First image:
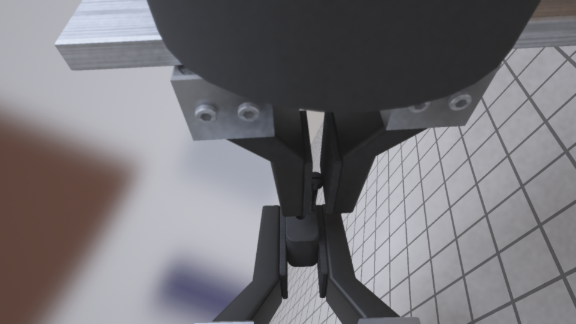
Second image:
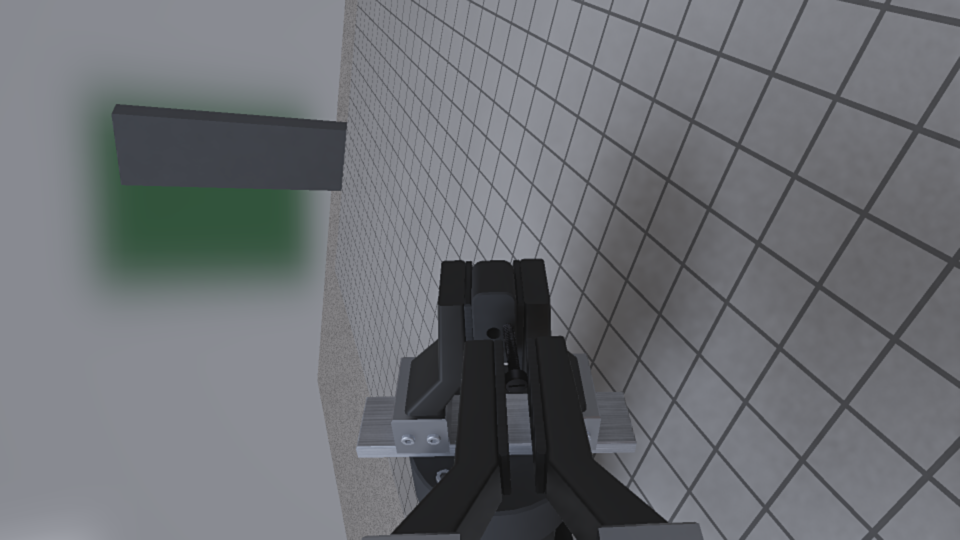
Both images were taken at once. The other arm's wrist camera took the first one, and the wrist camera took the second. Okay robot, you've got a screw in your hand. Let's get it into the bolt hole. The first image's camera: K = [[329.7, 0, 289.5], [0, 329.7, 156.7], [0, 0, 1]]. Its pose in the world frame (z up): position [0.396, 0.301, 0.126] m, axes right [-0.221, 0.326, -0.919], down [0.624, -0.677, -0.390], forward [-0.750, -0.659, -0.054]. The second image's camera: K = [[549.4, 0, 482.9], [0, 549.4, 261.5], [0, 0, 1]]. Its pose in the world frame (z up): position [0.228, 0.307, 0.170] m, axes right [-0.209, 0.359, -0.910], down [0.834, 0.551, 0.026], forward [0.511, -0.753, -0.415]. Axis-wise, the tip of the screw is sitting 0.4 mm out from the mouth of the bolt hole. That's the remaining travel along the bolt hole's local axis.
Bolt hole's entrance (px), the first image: [300, 215]
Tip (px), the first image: [310, 209]
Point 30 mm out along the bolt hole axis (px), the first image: [299, 150]
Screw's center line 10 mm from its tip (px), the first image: [313, 193]
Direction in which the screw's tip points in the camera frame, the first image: [-0.04, 0.67, 0.75]
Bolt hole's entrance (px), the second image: [493, 333]
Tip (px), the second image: [507, 326]
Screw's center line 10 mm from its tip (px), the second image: [512, 356]
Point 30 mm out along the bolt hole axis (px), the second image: [496, 420]
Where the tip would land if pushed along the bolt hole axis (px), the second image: [507, 326]
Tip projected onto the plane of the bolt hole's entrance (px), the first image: [310, 210]
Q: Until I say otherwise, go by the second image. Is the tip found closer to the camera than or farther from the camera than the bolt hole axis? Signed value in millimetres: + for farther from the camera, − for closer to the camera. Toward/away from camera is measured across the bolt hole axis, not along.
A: -2
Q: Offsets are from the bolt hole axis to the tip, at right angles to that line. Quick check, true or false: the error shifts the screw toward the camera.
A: True
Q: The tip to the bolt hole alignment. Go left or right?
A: Left
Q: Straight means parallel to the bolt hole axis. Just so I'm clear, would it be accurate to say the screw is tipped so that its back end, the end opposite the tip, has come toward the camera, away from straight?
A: No
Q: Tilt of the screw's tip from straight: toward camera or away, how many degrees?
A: Toward, 9.1°
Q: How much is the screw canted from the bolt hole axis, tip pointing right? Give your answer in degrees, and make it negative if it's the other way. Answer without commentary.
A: -3.6
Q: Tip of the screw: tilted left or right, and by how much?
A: Left by 3.6°
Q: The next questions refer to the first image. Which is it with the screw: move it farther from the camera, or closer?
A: Move it closer to the camera, 3 mm.
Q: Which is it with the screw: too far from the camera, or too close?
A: Too far from the camera, 3 mm.
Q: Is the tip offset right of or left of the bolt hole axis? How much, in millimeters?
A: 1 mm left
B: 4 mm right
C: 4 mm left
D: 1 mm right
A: B
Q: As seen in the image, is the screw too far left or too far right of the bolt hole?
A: Too far right
